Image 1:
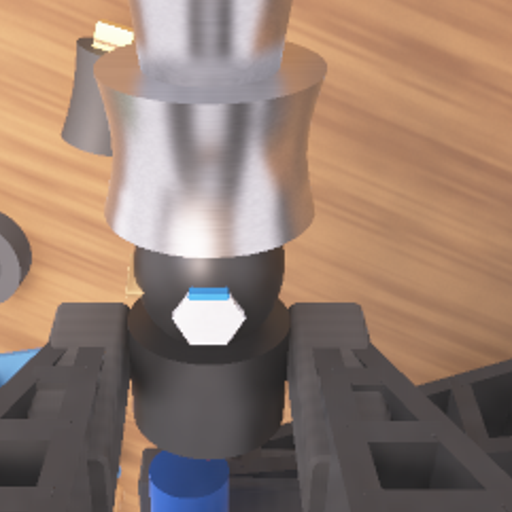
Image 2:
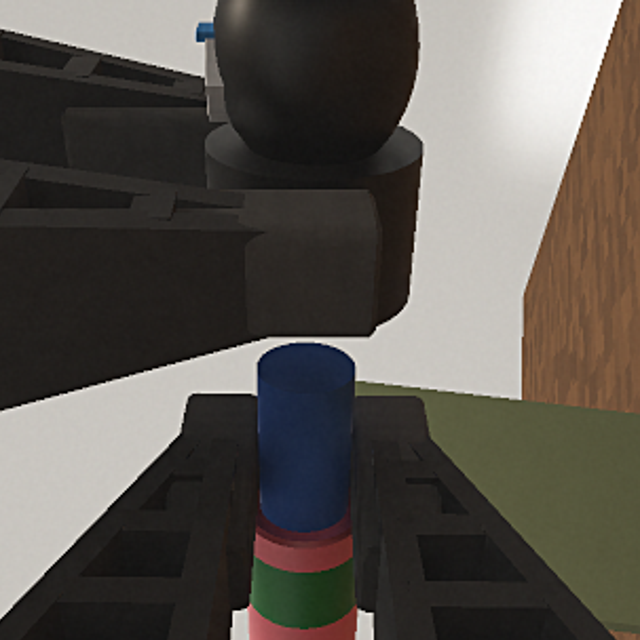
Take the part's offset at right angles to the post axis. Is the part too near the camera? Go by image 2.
Yes
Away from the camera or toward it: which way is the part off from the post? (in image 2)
toward
